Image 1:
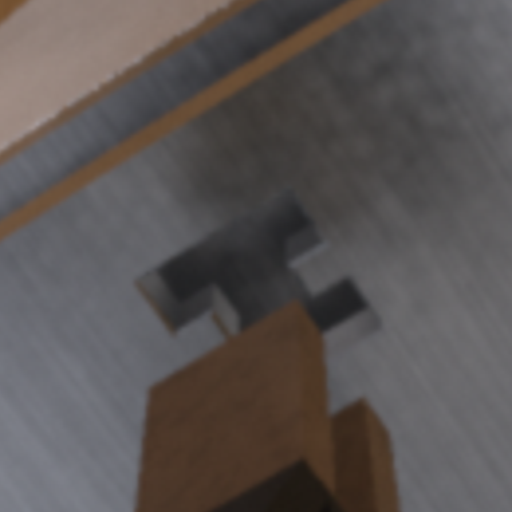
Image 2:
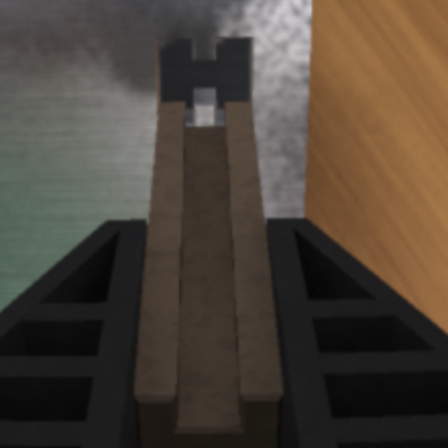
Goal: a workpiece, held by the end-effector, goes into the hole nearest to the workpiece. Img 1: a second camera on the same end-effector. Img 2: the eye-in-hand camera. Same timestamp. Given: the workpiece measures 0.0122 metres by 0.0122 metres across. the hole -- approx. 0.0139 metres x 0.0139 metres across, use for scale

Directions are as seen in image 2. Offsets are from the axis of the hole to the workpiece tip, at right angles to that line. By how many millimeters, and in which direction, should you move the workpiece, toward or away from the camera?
0.8 mm toward the camera
